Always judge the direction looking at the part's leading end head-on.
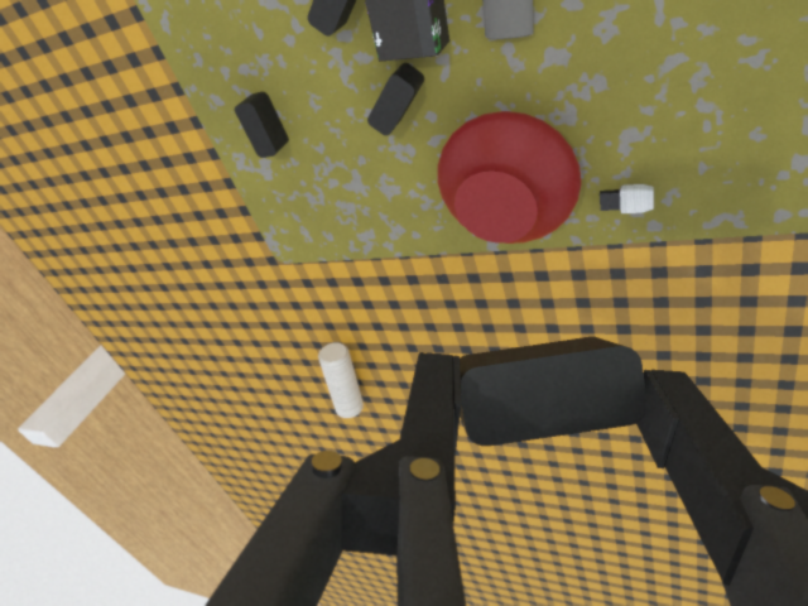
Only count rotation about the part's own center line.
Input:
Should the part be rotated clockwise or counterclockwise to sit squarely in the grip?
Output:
Counterclockwise

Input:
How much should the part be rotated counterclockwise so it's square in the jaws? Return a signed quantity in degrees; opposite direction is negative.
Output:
12
